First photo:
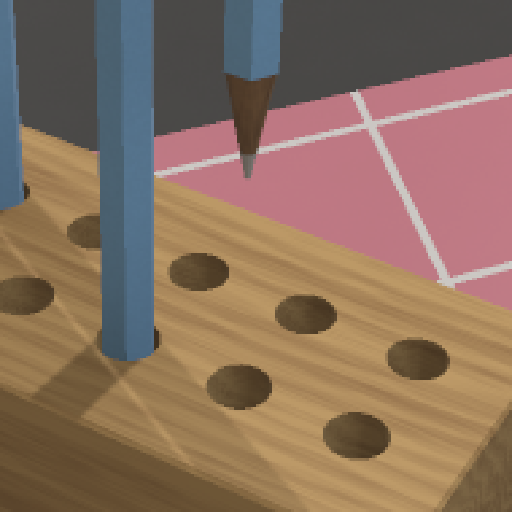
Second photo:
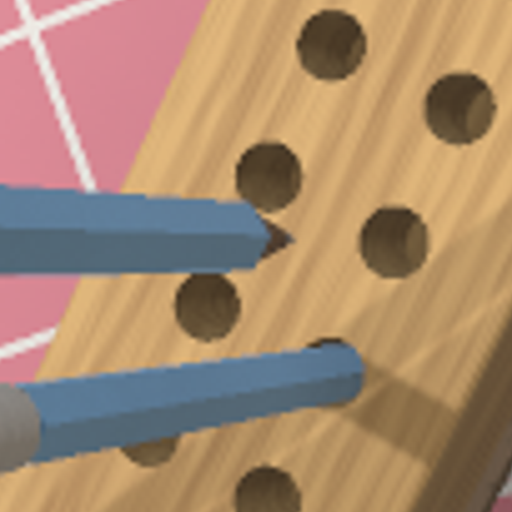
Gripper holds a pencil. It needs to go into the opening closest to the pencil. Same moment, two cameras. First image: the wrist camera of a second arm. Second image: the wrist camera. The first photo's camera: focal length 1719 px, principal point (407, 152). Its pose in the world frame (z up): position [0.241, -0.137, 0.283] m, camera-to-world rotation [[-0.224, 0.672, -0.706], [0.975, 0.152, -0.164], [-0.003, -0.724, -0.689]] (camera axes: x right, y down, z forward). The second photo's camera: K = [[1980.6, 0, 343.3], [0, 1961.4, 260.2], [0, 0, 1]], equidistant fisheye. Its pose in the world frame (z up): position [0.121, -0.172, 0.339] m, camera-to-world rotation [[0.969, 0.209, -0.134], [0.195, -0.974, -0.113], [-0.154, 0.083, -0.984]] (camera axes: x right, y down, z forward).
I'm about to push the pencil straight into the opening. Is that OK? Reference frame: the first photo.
Not yet. Shift the pencil 0.7 mm toward the viewer. Then guide it straight in.
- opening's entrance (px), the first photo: (239, 386)
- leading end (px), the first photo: (247, 177)
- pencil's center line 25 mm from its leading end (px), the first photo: (253, 13)
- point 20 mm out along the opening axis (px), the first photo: (243, 278)
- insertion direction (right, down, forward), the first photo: [-0.08, 0.83, 0.56]
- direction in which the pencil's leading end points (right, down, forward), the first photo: [-0.08, 0.83, 0.56]
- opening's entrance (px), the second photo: (394, 242)
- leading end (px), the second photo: (291, 239)
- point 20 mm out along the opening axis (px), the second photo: (345, 240)
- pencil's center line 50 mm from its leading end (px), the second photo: (97, 234)
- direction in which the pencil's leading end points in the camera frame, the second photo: [0.32, 0.00, 0.95]
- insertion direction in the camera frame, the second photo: [0.32, 0.00, 0.95]
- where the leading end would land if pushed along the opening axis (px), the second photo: (388, 242)
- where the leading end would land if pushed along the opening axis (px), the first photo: (240, 383)
